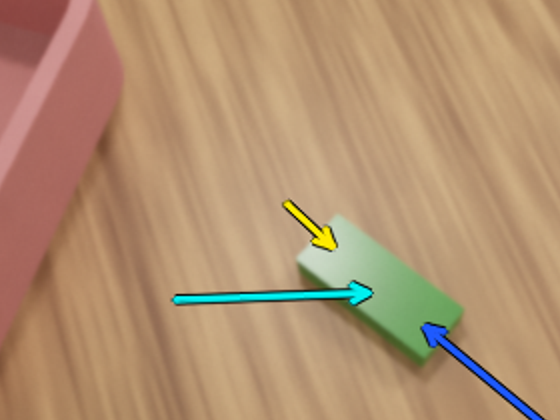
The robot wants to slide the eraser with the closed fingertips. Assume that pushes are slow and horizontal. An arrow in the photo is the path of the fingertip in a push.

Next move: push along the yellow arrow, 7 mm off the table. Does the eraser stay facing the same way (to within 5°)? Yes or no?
Yes
